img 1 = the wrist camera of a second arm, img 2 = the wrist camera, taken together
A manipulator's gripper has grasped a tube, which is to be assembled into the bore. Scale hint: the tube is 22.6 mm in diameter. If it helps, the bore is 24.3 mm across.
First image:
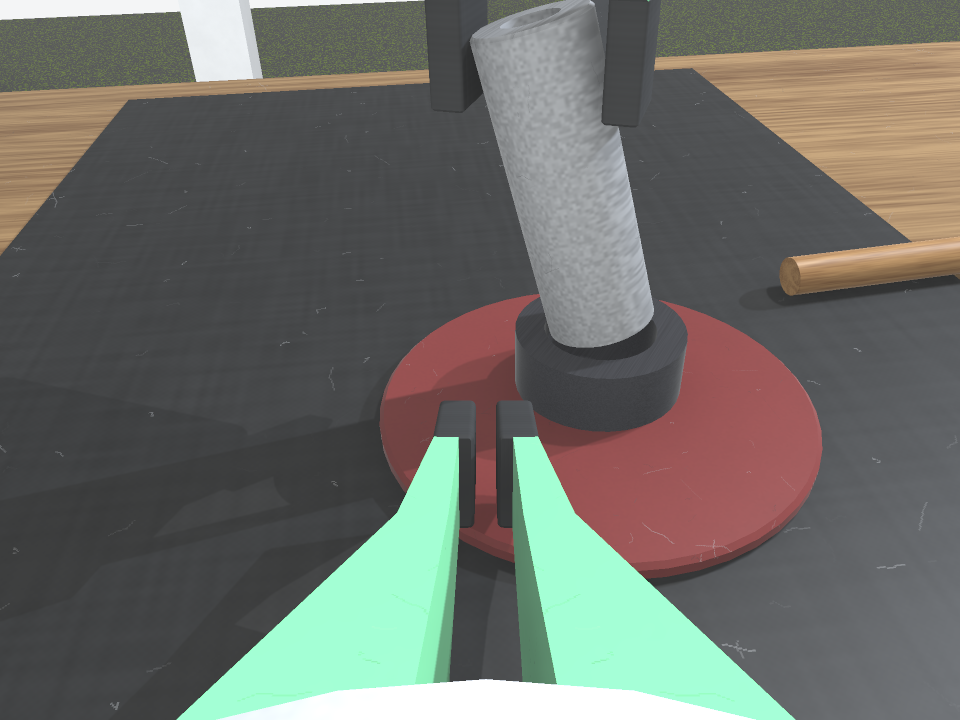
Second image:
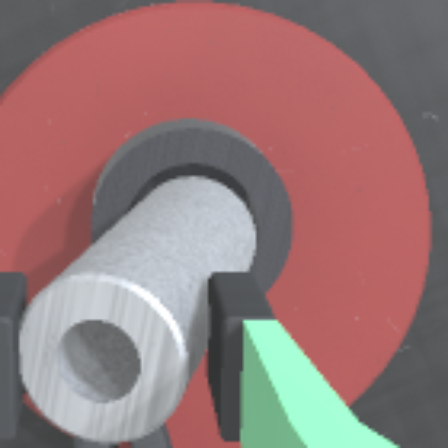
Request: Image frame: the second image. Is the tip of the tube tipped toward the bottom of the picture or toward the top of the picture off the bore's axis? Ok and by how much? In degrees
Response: Up, 1°
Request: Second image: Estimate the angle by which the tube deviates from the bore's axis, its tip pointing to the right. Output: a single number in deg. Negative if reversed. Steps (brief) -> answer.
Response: Tip at (193, 238)
50 mm back along its center line: (122, 329)
If it were straight, that would be at (219, 327)
The difference has a component of 96.7 px to the left
At about 7.43 px/mm, that's 96.7 / 7.43 = 13.0 mm
Its back end leans asin(13.0 / 50) = 15° that way, so its tip points to the right
Answer: 15
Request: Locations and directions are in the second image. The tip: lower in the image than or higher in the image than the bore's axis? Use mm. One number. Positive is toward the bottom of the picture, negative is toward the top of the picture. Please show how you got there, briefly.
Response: Tip at (193, 238), bore at (192, 229)
Gap along the axis ≈ 3.1 mm
Pushed straight in, it lands at (192, 234)
Its miss has a component of 4.9 px toward the bottom of the picture
Scale that way ≈ 5.32 px/mm
Offset = 4.9 / 5.32 = 0.9 mm
Answer: 0.9
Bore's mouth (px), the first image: (600, 328)
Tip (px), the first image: (600, 318)
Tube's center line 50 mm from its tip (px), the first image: (546, 86)
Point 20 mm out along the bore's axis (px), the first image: (606, 245)
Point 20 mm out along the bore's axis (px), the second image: (200, 257)
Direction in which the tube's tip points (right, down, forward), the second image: [0.26, -0.23, 0.94]
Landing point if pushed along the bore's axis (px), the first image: (600, 330)
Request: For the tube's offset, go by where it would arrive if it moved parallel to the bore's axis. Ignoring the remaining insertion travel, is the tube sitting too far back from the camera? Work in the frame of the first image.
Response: No.
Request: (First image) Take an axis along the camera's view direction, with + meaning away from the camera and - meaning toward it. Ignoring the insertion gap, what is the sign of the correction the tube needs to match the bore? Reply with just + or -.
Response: +
